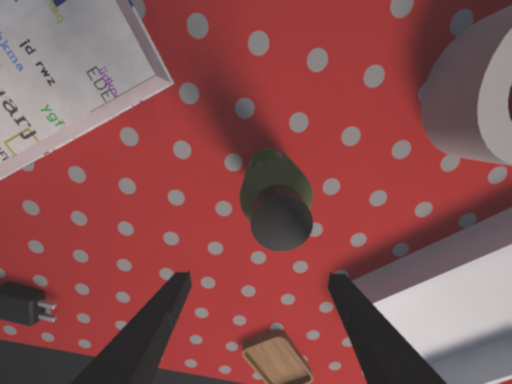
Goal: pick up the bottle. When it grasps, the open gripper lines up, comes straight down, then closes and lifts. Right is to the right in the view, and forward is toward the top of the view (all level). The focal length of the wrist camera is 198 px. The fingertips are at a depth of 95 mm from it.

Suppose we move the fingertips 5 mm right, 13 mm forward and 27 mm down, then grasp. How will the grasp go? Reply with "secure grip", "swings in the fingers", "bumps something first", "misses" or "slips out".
slips out

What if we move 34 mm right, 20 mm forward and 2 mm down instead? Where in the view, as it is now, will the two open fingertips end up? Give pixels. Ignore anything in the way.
[261, 242] and [408, 243]

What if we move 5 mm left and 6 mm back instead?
[181, 287] and [315, 289]
